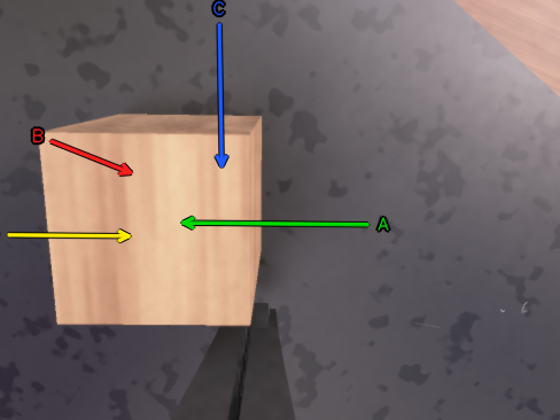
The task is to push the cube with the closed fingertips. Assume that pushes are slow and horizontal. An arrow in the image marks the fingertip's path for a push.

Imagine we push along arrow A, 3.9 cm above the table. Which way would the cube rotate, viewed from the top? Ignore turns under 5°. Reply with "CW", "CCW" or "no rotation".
no rotation
